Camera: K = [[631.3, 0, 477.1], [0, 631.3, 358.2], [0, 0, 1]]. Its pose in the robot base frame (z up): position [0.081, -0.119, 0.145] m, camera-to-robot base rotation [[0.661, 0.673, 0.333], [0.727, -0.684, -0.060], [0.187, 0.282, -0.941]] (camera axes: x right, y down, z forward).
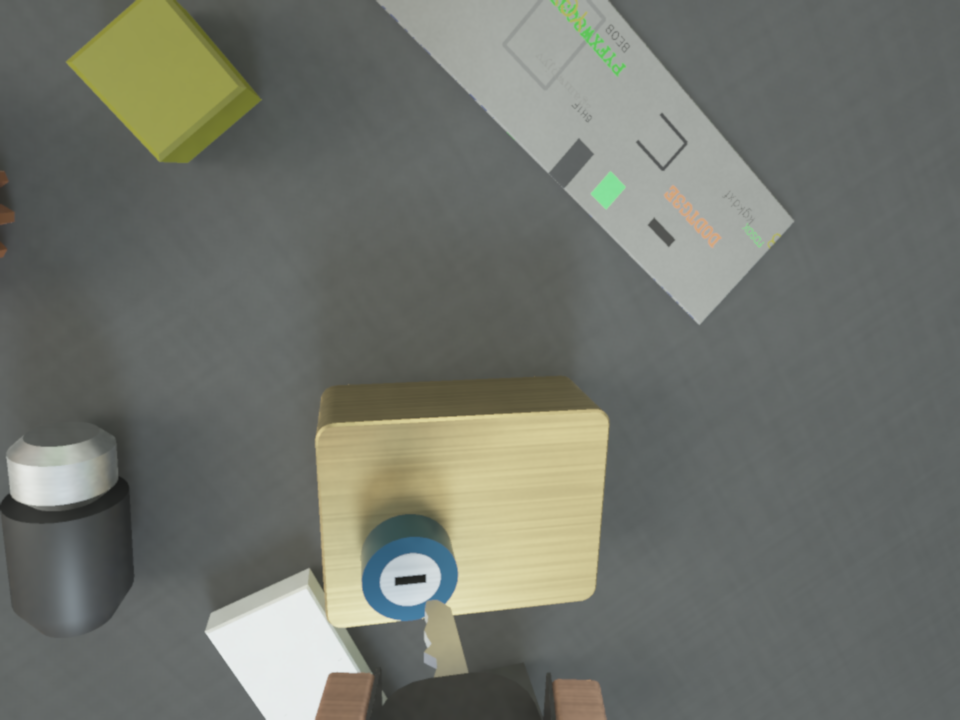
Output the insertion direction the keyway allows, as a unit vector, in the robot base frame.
[0.00, 0.00, -1.00]
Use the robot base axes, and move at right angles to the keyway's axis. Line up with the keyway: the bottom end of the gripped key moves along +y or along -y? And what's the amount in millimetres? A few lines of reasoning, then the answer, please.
Move right ≈ -3.2 mm, along [0.59, 0.81, 0.00]
Move farther from the camera ≈ 2.2 mm, along [0.81, -0.59, 0.00]
y: -3.2 × 0.81 + 2.2 × -0.59 = -3.9 mm
=> 3.9 mm -y
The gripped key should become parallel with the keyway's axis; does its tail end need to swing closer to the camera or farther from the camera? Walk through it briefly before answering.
If it were straight, the gripped key would be seen about 38° from end-on
It's seen about 33° from end-on
Its tail end leans 38 - 33 = 5° closer to the camera, so its tip points farther from the camera
=> Farther
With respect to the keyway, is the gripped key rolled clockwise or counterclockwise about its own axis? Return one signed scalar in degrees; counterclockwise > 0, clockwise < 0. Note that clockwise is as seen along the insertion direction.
0
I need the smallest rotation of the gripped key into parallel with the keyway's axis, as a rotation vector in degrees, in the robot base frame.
[4, 4, 0]
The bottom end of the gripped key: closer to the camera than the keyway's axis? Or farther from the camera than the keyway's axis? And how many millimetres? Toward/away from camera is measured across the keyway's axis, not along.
2.2 mm closer
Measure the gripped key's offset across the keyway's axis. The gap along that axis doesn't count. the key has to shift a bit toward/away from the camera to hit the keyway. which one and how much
away, 2.2 mm
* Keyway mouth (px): [410, 579]
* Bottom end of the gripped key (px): [431, 604]
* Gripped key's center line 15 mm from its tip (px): [443, 656]
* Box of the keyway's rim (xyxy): [394, 573, 426, 585]
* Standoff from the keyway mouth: 11.9 mm
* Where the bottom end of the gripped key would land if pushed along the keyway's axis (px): [424, 567]
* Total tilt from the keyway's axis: 5°
